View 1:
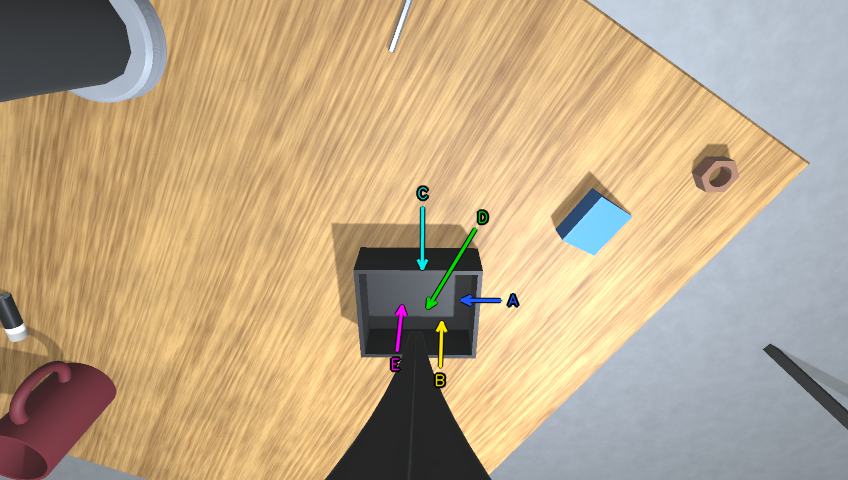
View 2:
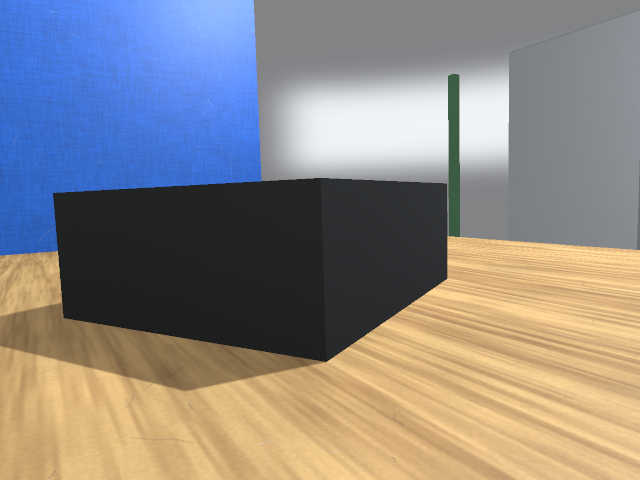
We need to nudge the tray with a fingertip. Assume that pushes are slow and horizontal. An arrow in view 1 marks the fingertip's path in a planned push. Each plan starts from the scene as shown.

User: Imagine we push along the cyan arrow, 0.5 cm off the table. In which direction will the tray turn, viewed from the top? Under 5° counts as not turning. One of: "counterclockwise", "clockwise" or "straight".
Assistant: straight

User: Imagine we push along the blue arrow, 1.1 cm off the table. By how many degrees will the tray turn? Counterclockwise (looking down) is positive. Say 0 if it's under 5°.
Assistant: 0
